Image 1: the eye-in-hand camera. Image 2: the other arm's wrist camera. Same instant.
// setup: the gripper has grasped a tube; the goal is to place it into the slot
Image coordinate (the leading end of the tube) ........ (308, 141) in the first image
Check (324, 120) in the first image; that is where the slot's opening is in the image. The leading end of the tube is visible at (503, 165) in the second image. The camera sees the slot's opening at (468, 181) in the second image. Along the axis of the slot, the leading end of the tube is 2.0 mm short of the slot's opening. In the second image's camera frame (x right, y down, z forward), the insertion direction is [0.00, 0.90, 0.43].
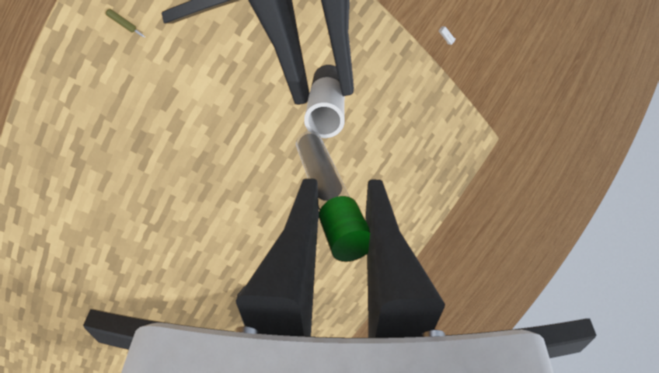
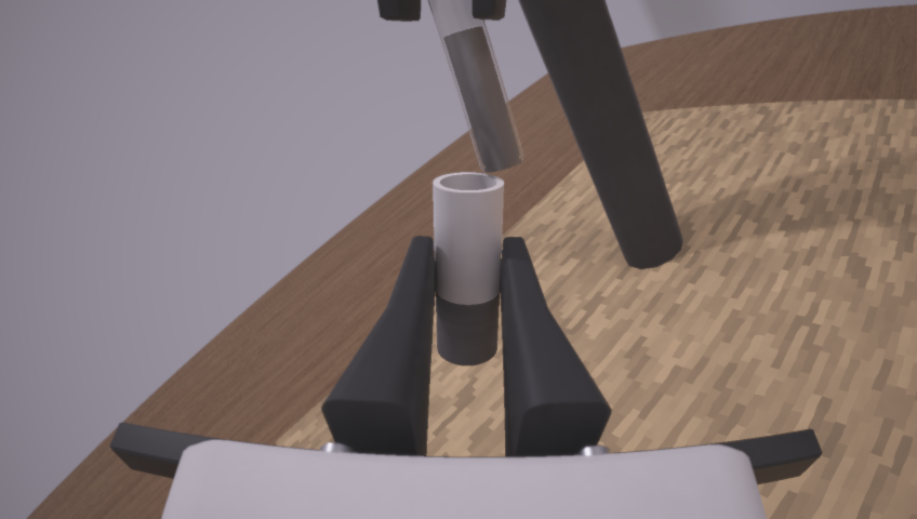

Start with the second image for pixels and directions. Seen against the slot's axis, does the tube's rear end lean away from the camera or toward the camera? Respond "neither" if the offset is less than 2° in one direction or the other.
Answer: Away

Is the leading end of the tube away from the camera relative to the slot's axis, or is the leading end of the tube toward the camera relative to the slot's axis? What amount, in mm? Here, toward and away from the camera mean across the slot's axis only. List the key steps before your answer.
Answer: The second image: leading end at (503, 165), slot at (468, 181)
The first image: leading end at (308, 141), slot at (324, 120)
Let g be the gap along the axis, d the offset away from the second image's camera, and s the offset to the right in the second image
s ≈ 7.5 mm
In the second image it looks 3.7 mm out along the axis: 0.96 g + 0.28 d - 0.01 s = 3.7
In the first image it looks 8.4 mm out along the axis: 0.48 g + 0.84 d + 0.24 s = 8.4
Solving: g = 2.0 mm, d = 6.7 mm
So: Away, 6.7 mm

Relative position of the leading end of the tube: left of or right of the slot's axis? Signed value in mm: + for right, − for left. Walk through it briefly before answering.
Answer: Leading end at (503, 165), slot at (468, 181)
Gap along the axis ≈ 2.0 mm
Pushed straight in, it lands at (502, 174)
Its miss has a component of 34.3 px right
Scale that way ≈ 4.61 px/mm
Offset = 34.3 / 4.61 = 7.4 mm
So: +7.4

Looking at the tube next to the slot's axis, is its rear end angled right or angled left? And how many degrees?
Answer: Left, 17°
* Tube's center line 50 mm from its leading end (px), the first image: (347, 232)
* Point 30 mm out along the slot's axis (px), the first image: (319, 167)
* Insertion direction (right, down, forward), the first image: [0.04, -0.63, 0.78]
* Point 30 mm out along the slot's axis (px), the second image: (468, 38)
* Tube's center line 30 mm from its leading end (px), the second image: (464, 35)
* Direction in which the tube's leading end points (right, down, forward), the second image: [0.29, 0.89, 0.35]
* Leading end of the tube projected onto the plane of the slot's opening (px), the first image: (308, 138)

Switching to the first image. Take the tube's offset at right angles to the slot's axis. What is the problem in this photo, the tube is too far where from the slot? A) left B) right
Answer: A

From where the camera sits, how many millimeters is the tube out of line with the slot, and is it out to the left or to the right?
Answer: 5.0 mm, to the left
